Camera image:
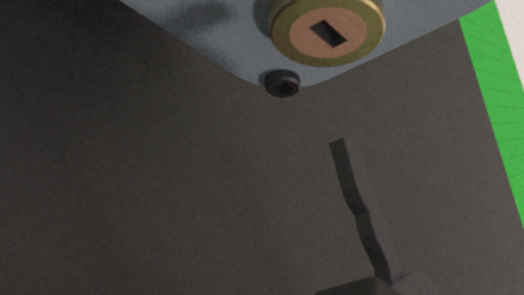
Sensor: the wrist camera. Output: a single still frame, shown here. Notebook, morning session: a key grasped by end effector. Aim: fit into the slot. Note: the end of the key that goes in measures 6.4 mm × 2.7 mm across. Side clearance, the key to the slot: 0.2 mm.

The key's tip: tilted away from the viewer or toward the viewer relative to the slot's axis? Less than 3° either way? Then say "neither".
Toward

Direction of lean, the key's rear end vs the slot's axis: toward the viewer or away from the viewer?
Away

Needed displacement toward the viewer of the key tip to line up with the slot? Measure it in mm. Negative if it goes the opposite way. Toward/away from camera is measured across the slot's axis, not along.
+0.3

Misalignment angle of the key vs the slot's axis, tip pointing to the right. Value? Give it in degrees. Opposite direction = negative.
-13

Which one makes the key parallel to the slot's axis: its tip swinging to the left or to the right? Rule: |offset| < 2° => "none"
Right

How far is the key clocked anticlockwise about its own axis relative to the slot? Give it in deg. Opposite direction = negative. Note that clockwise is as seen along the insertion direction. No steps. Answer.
-1

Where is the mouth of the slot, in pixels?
(328, 34)

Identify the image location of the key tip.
(338, 140)

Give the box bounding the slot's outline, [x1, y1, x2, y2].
[307, 18, 348, 48]

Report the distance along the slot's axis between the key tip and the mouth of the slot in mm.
19.1 mm

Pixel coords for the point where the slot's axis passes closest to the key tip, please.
(341, 138)

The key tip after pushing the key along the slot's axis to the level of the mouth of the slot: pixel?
(325, 35)

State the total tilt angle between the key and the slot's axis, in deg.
26

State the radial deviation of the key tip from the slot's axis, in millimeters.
0.6
